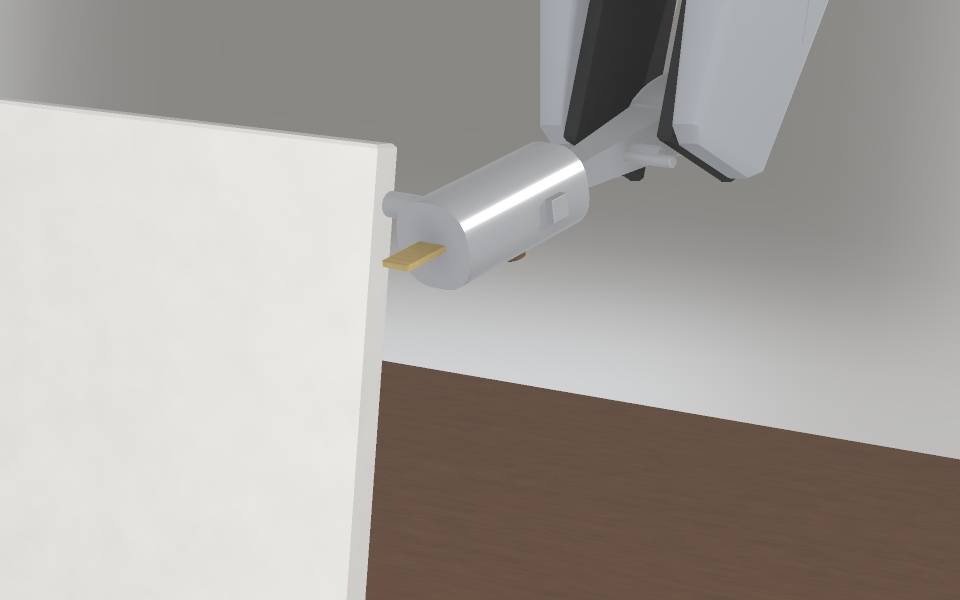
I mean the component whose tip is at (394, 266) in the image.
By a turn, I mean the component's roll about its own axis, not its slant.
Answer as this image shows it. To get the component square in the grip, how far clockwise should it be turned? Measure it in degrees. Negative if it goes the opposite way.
-4.8

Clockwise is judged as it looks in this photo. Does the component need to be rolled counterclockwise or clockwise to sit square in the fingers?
Counterclockwise
